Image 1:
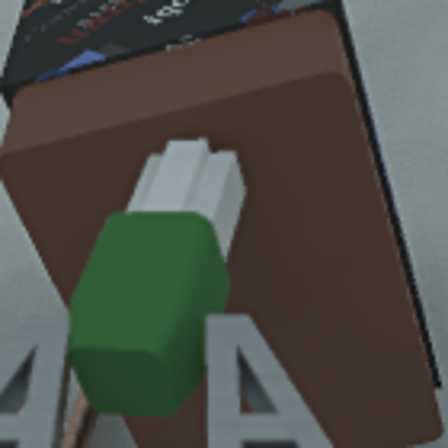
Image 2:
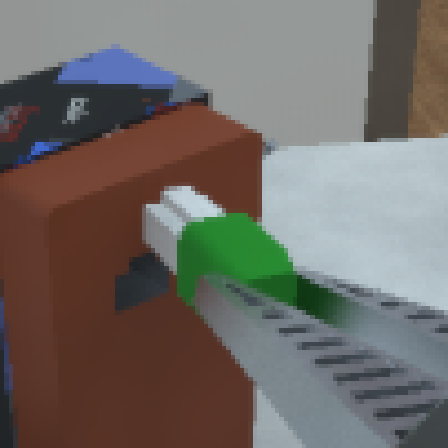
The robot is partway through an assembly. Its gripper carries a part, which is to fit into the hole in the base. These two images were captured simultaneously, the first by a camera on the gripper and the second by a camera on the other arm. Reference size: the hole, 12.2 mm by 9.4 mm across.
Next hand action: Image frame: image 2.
Swing the part's back end 8 degrees up in the image and 10 degrees away from the camera, pivoting on its leading end. Twist it 4 degrees counterclockwise, as seen from its back end. Shift the part 12.7 mm down in the image and 2.8 mm away from the camera. Then guide it straight in.
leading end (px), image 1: (198, 172)
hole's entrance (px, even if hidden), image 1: (179, 239)
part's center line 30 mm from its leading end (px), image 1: (135, 348)
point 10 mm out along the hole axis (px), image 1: (177, 290)
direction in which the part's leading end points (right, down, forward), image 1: [0.23, -0.58, 0.78]
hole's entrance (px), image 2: (142, 284)
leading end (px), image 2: (173, 217)
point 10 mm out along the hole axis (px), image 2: (177, 306)
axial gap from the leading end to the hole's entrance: 1.4 mm
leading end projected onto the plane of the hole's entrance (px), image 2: (168, 214)
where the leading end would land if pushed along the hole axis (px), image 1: (198, 165)

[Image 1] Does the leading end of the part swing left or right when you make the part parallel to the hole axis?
left

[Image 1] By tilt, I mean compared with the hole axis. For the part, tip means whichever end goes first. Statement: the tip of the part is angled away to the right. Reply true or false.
true
